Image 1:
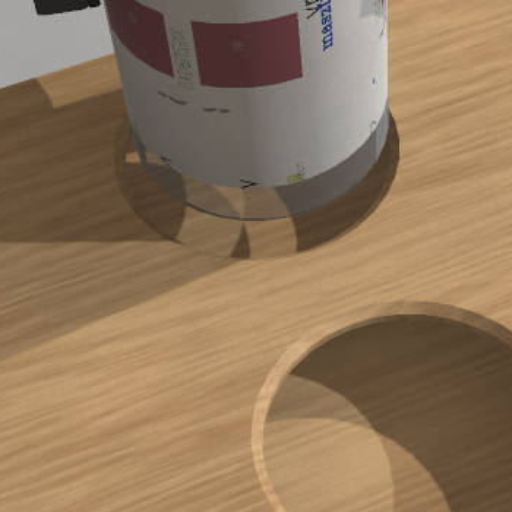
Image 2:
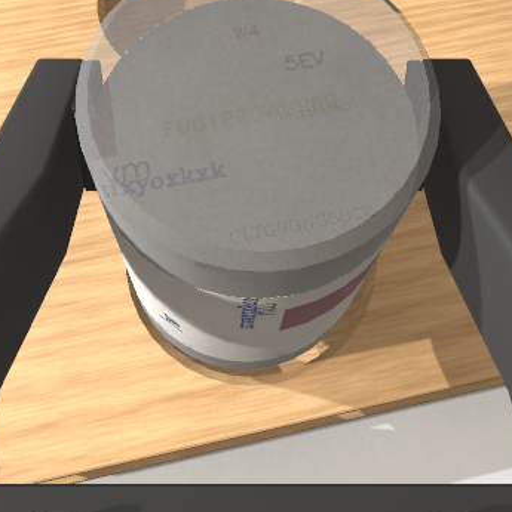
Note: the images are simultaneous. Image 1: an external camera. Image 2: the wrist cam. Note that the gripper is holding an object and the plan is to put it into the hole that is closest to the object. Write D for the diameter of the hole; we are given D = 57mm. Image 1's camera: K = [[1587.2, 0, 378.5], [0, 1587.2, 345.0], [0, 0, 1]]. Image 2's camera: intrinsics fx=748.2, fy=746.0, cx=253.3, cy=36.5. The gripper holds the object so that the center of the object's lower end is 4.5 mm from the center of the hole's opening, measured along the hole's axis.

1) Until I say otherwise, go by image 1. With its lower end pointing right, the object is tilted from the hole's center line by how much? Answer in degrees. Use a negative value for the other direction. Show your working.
Lower end at (262, 126)
30 mm back along its center line: (249, 24)
If it were straight, that would be at (254, 23)
The difference has a component of 4.5 px left
At about 5.12 px/mm, that's 4.5 / 5.12 = 0.9 mm
Its top leans asin(0.9 / 30) = 2° that way, so its lower end points right
So: 2
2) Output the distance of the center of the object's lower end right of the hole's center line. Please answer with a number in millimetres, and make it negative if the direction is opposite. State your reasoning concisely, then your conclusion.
Lower end at (262, 126), hole at (257, 147)
Gap along the axis ≈ 4.5 mm
Pushed straight in, it lands at (263, 141)
Its miss has a component of 6.5 px right
Scale that way ≈ 4.69 px/mm
Offset = 6.5 / 4.69 = 1.4 mm
So: 1.4
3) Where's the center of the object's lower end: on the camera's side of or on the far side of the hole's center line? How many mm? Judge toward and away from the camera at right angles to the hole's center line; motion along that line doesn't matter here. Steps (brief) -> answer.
Image 1: lower end at (262, 126), hole at (257, 147)
Image 2: lower end at (245, 249), hole at (251, 248)
Let g be the gap along the axis, d the offset away from image 1's camera, and s the offset to the right in image 1
s ≈ 1.4 mm
In image 1 it looks 4.2 mm out along the axis: 0.66 g + 0.75 d = 4.2
In image 2 it looks 0.0 mm out along the axis: 0.29 g - 0.95 d + 0.11 s = 0.0
Solving: g = 4.6 mm, d = 1.6 mm
So: far side, 1.6 mm
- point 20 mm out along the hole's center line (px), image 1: (251, 81)
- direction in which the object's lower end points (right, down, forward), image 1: [0.02, 0.56, 0.83]
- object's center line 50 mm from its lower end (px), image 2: (252, 166)
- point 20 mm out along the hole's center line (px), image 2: (251, 221)
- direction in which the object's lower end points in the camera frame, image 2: [-0.04, 0.54, 0.84]
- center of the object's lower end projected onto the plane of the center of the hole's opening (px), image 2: (245, 254)
